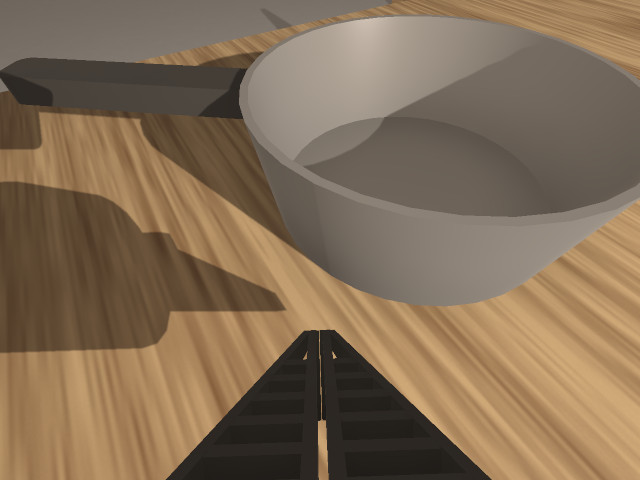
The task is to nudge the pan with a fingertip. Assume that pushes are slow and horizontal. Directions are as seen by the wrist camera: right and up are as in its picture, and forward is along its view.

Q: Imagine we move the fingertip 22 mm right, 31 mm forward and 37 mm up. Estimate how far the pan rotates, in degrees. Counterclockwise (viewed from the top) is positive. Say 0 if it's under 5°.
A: 0

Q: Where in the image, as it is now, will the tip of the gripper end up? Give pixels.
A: (368, 233)

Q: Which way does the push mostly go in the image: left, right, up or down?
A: up

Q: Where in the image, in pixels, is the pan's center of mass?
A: (405, 156)

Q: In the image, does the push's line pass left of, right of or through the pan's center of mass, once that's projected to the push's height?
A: Through it
